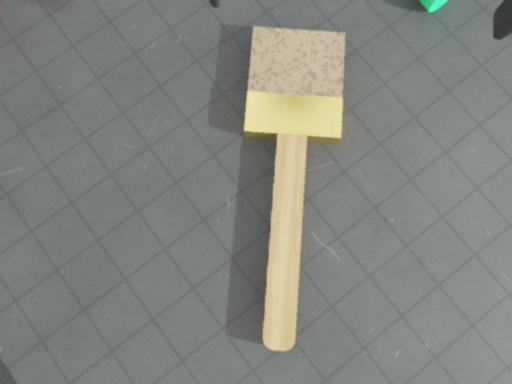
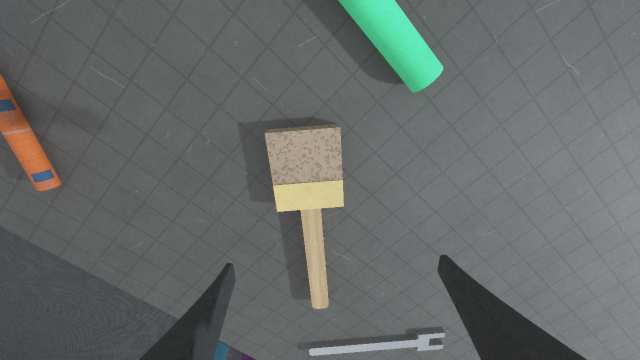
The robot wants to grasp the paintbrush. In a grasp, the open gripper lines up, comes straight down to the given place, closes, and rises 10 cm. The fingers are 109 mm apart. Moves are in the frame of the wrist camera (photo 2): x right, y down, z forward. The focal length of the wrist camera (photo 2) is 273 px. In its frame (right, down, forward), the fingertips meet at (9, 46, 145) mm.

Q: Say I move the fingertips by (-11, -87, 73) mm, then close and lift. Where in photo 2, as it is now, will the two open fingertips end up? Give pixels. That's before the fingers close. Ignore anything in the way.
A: (248, 130) and (385, 126)

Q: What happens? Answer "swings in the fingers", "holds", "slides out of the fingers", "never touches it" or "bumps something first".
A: holds

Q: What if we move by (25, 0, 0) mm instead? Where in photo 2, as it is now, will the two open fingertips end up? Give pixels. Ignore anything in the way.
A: (281, 270) and (485, 262)

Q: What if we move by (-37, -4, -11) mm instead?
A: (150, 269) and (373, 261)

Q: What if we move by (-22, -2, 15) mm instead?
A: (205, 258) and (390, 251)

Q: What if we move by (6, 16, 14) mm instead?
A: (251, 290) and (438, 282)

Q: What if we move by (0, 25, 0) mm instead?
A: (234, 318) and (438, 309)

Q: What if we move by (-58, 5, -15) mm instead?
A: (102, 291) and (331, 281)

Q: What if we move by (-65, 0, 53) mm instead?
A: (167, 246) and (318, 240)

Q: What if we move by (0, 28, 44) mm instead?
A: (254, 289) and (411, 283)
